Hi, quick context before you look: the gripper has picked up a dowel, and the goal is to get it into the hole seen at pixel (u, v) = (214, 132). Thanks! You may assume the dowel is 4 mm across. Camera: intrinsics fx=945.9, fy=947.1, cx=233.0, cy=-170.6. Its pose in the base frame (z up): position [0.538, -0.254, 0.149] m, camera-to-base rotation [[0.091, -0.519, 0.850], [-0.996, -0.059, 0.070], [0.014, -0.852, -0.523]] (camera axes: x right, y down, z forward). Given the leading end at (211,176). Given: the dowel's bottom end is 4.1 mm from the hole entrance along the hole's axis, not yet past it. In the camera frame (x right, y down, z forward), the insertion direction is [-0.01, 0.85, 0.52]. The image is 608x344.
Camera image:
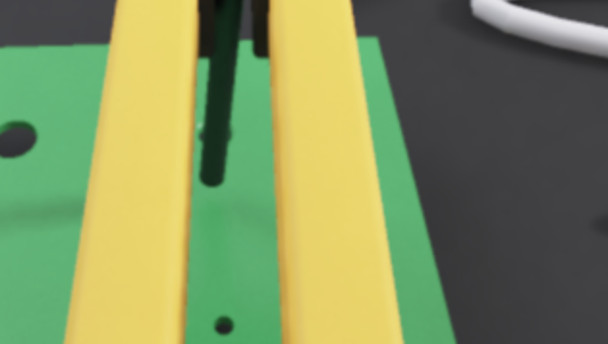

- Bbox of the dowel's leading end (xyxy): [198, 166, 224, 187]
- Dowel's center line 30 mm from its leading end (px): (225,33)
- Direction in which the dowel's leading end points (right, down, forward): [-0.08, 0.85, 0.52]
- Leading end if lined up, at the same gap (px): (214,115)
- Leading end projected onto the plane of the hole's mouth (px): (211,194)
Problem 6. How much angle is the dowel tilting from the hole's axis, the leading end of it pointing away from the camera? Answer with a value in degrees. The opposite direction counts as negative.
0
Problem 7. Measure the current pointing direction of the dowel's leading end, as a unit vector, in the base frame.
[0.00, 0.06, -1.00]
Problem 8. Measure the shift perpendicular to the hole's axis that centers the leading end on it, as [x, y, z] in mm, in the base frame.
[12.2, 0.8, 0.0]
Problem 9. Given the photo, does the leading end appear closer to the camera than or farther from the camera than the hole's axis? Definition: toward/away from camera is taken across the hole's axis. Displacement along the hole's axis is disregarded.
Closer
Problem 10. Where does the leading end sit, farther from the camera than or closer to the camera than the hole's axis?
Closer
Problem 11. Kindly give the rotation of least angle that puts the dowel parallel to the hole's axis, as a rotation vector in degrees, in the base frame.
[-4, 0, 0]
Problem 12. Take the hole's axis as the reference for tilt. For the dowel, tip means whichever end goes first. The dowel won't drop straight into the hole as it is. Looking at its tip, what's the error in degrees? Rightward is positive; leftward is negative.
-4°
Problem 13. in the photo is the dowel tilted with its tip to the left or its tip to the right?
left
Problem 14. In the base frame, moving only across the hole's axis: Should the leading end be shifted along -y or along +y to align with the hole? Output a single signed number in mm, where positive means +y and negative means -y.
+0.8
